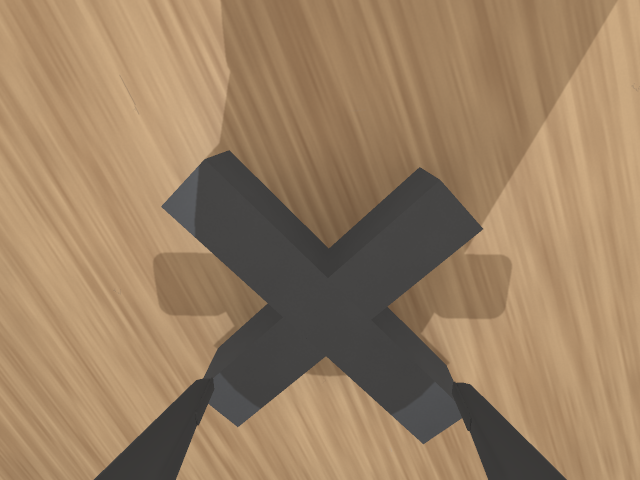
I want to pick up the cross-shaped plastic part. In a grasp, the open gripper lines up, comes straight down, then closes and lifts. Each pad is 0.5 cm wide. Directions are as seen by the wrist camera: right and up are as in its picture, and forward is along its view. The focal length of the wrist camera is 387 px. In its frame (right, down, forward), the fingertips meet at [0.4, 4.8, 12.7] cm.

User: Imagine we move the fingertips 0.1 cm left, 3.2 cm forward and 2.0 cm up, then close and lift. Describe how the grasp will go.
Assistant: It's held firmly, and lifts cleanly.

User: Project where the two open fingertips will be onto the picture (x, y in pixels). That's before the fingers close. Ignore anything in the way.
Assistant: [232, 306] and [422, 308]

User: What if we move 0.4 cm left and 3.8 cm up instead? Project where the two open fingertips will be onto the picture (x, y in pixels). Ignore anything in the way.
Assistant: [201, 266] and [440, 268]

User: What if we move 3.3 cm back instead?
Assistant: [176, 433] and [500, 440]

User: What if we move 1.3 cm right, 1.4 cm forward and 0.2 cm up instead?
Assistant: [259, 364] and [475, 367]
